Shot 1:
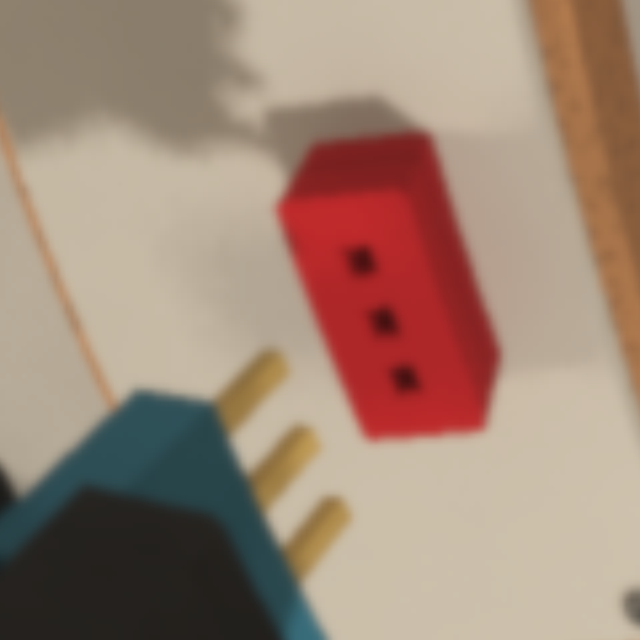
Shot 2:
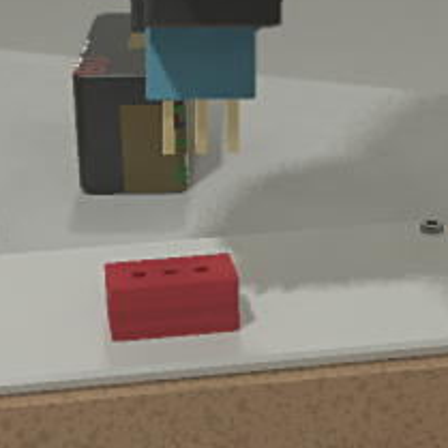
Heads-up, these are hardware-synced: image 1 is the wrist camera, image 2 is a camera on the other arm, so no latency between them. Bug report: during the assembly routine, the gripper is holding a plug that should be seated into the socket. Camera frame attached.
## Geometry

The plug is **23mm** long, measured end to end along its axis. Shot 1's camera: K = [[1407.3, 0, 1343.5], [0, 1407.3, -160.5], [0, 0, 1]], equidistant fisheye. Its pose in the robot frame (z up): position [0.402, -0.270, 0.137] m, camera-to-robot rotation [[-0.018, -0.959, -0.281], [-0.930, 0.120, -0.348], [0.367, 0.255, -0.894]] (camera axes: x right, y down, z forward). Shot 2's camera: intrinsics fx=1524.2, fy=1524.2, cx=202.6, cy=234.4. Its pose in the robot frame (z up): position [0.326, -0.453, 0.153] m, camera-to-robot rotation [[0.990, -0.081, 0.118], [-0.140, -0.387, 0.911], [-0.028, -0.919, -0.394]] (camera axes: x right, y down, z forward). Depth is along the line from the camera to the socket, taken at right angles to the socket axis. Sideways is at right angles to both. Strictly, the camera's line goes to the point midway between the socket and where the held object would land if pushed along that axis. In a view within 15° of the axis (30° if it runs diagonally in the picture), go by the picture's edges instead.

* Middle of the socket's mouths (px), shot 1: (381, 323)
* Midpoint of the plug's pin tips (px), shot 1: (308, 436)
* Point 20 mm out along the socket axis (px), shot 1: (318, 504)
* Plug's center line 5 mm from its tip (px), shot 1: (264, 484)
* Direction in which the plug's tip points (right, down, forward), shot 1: [-0.06, -0.22, 0.97]
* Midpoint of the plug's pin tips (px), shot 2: (201, 153)
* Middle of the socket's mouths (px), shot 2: (170, 270)
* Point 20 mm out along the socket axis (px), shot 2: (166, 154)
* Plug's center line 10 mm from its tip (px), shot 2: (200, 88)
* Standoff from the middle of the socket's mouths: 20.3 mm
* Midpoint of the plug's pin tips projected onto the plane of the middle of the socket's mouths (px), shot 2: (204, 272)
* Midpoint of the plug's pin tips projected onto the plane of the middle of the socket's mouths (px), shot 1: (378, 257)
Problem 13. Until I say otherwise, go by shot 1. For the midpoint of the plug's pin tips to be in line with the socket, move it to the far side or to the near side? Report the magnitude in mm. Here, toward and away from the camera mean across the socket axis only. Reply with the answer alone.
Far side, 5.2 mm
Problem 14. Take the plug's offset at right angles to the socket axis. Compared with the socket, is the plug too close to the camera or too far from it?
Too close
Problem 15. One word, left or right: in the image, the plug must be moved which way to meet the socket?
right
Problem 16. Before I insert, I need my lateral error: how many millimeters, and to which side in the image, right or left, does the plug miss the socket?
1.9 mm, left
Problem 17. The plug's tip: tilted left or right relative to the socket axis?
Right
